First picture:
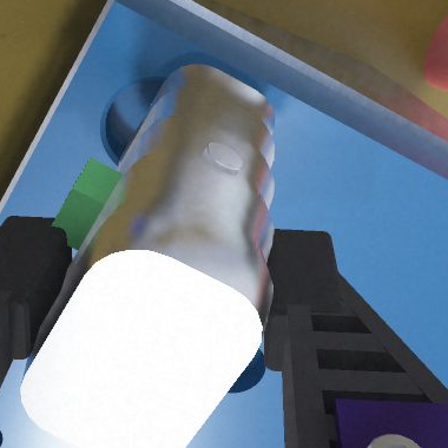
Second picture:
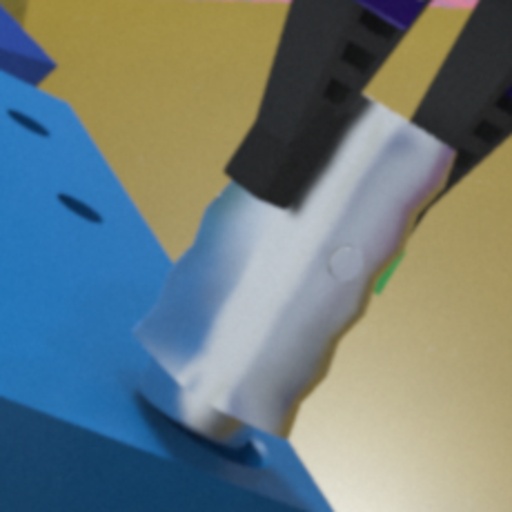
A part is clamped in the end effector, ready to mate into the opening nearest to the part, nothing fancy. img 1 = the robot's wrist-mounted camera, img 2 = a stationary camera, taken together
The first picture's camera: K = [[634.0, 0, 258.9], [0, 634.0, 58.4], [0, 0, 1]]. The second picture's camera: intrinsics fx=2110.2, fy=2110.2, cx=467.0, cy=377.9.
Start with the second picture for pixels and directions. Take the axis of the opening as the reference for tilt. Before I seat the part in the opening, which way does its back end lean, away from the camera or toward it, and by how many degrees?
Away from the camera, by 8 degrees.
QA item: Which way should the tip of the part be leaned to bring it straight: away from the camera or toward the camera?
The tip should be leaned 8° away from the camera.
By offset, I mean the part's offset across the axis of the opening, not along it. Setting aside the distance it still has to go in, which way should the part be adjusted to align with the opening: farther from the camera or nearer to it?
Farther
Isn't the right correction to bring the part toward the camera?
No
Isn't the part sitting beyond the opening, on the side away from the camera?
No
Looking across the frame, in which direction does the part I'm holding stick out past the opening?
To the left.
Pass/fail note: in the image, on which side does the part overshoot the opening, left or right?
Left
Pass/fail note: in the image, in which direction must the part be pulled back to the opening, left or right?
Right
